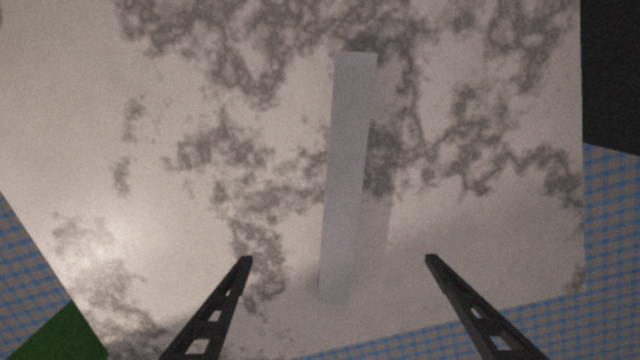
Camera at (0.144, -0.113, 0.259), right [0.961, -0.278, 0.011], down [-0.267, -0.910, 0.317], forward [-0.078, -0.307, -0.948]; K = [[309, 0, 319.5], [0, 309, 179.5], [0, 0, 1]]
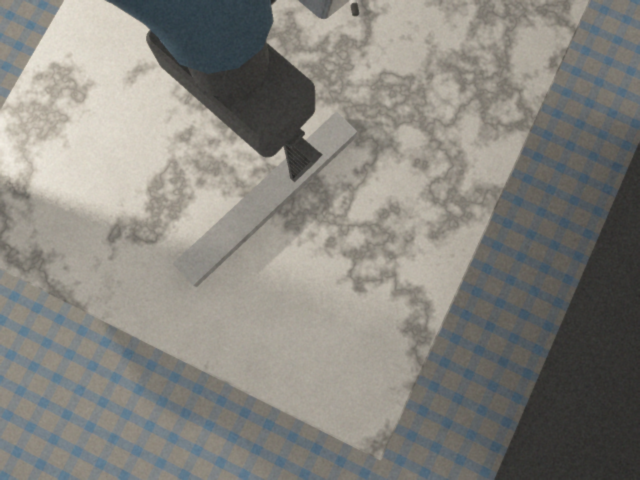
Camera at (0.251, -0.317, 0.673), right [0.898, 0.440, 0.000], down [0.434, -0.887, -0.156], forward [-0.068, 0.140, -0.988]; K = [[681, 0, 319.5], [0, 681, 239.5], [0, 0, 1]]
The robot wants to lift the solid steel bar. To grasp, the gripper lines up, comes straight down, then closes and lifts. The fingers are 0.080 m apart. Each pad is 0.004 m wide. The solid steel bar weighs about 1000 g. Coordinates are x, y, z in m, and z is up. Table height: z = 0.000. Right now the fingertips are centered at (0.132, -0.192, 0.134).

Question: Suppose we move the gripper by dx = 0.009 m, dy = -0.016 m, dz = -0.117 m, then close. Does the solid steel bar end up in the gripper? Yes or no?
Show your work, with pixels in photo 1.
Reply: Open fingertips: (297, 194) and (392, 193)
Their height above the table: 0.017 m
Way in: clear.
The fingers overlap it by 0.003 m from their tips.
Width at the pads: 0.029 m
Once gripped, the pads press on it head-on.
Weight: about 1000 g
Center of mass: (342, 191), 0.001 m horizontally from the middle of where it's gripped
The pads can hold that.
Answer: Yes
